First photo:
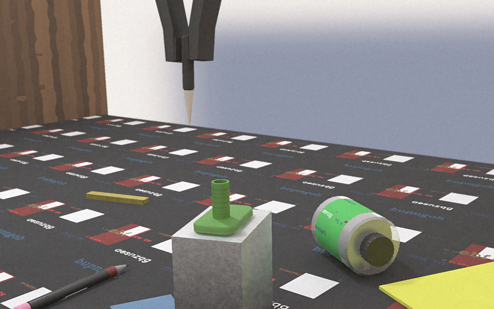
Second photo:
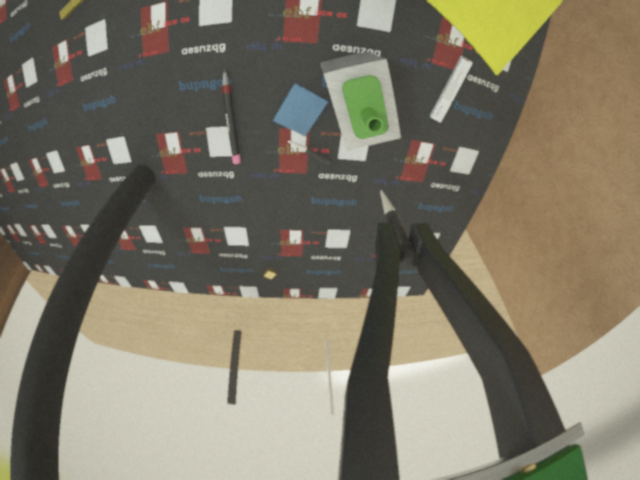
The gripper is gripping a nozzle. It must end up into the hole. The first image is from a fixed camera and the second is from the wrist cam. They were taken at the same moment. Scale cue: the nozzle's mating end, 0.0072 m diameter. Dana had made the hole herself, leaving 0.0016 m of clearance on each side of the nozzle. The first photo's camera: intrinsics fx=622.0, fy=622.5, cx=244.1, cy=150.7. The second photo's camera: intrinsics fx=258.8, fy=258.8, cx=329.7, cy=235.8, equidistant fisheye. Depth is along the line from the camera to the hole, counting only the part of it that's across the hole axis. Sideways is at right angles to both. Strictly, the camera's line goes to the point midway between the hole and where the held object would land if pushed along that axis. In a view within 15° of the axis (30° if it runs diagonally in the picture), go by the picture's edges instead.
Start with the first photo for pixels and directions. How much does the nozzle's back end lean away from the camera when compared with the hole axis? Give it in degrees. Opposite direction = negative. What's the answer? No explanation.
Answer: -1
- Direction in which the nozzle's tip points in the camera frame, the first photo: [0.00, 0.98, 0.22]
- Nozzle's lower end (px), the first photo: (189, 124)
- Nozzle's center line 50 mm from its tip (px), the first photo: (187, 50)
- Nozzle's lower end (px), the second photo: (381, 191)
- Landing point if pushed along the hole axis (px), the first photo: (192, 190)
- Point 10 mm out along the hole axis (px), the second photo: (377, 129)
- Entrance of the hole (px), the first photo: (220, 181)
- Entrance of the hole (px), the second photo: (374, 125)
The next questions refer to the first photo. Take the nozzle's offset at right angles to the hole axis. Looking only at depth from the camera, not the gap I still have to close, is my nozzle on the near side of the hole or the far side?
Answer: It's on the near side.
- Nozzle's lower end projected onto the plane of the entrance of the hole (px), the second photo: (368, 158)
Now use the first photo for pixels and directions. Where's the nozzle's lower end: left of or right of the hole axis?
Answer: Left
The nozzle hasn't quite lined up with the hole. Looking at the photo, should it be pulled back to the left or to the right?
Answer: It should be pulled back to the right.
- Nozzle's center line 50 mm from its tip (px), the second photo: (403, 246)
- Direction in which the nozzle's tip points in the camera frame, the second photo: [-0.09, -0.70, 0.70]
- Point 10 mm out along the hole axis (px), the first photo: (219, 168)
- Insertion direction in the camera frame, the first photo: [0.02, 0.98, 0.21]
